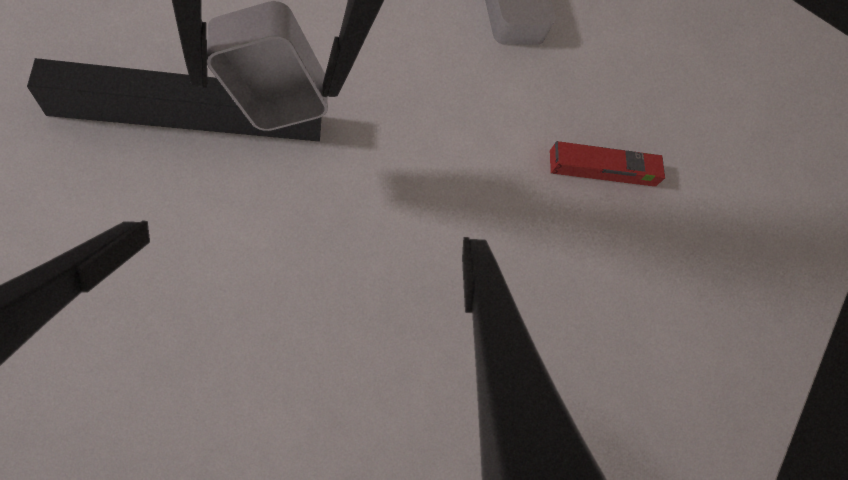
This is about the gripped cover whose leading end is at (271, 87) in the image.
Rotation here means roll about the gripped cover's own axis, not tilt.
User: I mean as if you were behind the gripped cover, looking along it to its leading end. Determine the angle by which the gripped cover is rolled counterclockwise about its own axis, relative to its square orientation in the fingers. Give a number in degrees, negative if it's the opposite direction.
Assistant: -29
